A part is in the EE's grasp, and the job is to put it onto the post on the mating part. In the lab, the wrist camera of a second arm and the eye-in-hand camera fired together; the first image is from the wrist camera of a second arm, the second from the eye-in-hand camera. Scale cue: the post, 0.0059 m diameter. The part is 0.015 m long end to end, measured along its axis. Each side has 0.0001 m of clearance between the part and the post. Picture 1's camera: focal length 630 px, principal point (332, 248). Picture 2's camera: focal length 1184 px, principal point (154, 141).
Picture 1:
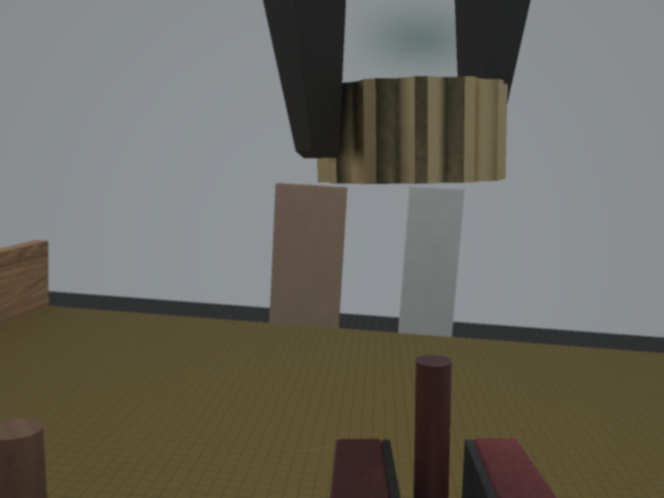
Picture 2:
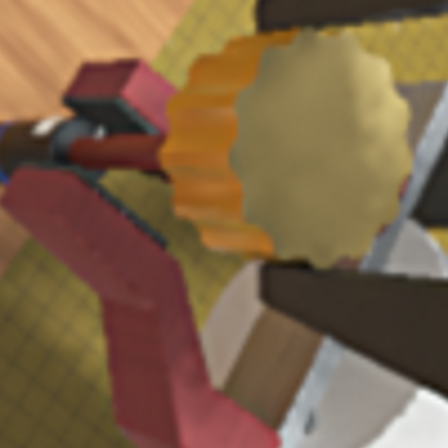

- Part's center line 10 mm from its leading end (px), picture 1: (409, 118)
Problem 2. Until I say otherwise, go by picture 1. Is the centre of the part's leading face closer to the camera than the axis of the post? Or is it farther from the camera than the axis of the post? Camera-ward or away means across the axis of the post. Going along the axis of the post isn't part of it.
Farther
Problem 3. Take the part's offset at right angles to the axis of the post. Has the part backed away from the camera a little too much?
Yes
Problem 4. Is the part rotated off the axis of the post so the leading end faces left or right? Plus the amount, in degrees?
1 deg right
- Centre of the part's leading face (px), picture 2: (253, 147)
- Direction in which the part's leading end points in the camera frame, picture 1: [0.02, 0.99, 0.14]
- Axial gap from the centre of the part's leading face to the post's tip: 29.0 mm
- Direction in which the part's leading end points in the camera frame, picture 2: [-0.54, 0.00, 0.84]
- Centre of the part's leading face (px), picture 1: (409, 180)
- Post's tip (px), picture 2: (174, 152)
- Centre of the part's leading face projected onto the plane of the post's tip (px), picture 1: (407, 349)
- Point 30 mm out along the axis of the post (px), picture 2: (297, 151)
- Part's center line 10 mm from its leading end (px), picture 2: (300, 147)
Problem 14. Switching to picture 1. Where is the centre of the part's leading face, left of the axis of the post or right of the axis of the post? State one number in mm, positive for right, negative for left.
-4.4
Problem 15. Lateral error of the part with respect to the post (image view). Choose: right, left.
Left
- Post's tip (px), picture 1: (433, 360)
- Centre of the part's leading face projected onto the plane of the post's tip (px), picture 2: (137, 149)
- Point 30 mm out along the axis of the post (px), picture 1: (437, 175)
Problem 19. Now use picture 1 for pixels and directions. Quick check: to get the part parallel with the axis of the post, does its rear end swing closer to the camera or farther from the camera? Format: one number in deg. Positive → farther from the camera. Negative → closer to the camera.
0
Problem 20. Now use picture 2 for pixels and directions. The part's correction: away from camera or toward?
Away from the camera.
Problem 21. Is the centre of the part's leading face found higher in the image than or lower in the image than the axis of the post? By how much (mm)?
0.5 mm higher
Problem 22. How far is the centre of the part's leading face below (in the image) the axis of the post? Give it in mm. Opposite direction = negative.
-0.5
